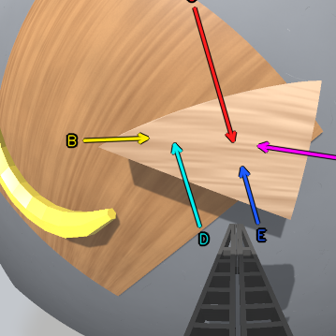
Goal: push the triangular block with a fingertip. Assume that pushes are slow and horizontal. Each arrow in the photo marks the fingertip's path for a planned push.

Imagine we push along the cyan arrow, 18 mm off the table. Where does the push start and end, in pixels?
From [199, 226] to [174, 144]

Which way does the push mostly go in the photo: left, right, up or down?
up

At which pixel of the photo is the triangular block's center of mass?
[232, 141]

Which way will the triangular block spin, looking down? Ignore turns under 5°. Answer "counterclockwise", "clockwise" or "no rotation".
clockwise
